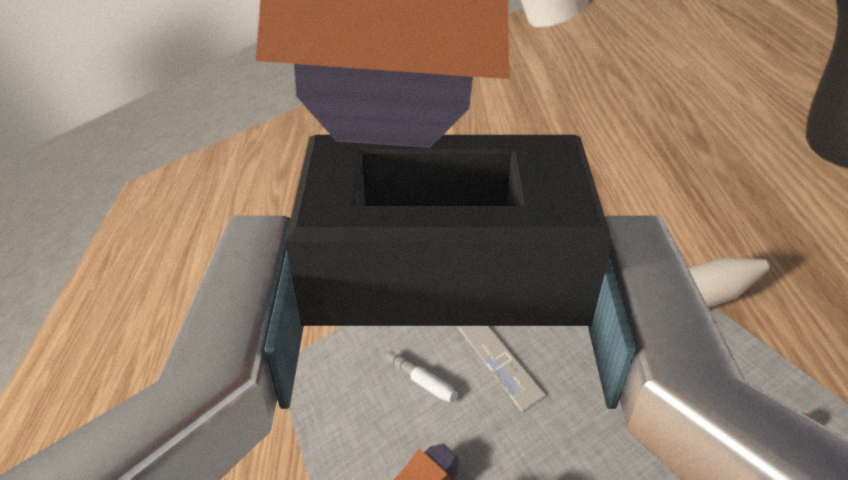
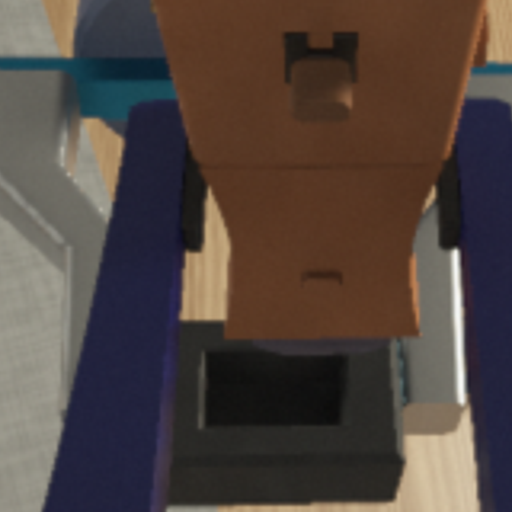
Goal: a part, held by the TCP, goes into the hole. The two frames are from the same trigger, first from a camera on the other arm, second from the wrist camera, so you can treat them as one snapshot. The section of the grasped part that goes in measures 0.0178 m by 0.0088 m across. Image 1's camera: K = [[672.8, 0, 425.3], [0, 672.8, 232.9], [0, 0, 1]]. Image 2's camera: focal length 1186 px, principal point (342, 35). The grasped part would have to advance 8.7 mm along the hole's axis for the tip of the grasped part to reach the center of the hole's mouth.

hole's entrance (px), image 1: (437, 176)
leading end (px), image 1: (384, 131)
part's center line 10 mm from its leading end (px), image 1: (387, 50)
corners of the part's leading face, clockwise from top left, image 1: (341, 116), (431, 122), (429, 147), (336, 141)
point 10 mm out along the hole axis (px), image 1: (438, 106)
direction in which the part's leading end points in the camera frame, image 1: [-0.06, 0.75, 0.66]
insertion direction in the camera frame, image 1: [0.00, 0.75, 0.67]
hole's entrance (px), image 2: (275, 387)
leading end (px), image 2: (322, 336)
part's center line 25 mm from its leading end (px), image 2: (321, 240)
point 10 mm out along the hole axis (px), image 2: (277, 354)
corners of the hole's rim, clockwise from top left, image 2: (204, 351), (344, 349), (348, 424), (202, 426)
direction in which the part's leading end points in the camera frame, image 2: [-0.01, 0.65, 0.76]
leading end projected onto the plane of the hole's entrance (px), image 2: (318, 365)
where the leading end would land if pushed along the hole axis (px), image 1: (387, 191)
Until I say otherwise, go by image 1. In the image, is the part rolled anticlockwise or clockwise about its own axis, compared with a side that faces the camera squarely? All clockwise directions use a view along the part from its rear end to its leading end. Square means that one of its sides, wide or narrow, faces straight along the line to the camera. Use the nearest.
clockwise
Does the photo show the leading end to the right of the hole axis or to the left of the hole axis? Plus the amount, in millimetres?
6.2 mm left
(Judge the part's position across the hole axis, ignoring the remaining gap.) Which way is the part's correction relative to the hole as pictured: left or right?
Right
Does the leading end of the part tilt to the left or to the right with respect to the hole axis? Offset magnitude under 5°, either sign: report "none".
none
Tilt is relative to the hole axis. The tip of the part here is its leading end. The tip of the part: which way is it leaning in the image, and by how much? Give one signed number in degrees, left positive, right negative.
4°
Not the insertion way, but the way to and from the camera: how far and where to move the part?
3.0 mm farther from the camera
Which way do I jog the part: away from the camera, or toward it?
away
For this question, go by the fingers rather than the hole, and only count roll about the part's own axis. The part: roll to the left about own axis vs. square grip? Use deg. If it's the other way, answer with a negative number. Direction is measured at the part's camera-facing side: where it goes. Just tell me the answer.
0
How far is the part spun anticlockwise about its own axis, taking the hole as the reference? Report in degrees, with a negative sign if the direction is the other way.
-2
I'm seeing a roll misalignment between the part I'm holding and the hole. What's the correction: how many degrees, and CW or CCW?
2° CCW
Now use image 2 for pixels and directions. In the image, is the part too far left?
No
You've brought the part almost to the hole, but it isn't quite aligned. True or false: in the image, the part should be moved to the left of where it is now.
True
